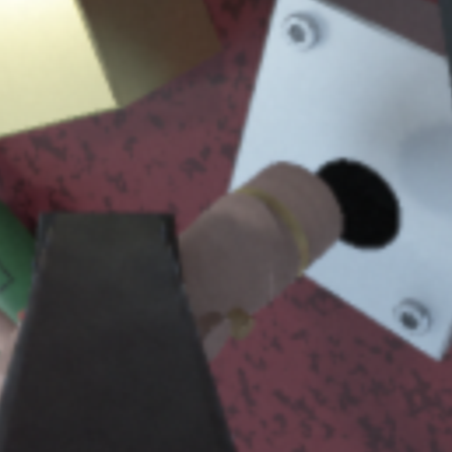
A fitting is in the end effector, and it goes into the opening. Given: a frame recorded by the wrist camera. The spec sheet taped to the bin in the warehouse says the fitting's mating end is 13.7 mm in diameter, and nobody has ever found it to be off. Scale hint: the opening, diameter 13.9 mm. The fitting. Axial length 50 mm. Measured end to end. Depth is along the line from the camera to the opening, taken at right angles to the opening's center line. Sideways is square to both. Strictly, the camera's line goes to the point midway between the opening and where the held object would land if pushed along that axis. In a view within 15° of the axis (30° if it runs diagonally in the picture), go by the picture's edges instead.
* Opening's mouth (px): (354, 205)
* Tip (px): (301, 204)
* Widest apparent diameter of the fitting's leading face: 99 px
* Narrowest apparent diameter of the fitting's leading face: 61 px
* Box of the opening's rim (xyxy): [313, 160, 399, 248]
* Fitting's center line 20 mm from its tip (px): (203, 283)
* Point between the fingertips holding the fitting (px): (105, 342)
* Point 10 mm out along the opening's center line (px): (318, 236)
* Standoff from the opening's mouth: 12.6 mm
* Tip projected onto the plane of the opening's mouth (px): (348, 166)
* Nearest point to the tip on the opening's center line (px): (308, 245)
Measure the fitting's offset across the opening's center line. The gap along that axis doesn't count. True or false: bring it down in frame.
True
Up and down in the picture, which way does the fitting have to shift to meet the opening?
Down
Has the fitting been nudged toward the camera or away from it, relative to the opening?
Toward it
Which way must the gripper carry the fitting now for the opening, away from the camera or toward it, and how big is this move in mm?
Away from the camera, 3.9 mm.
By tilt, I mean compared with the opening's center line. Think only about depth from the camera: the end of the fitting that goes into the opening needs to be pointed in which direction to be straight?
Away from the camera
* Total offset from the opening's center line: 6.1 mm
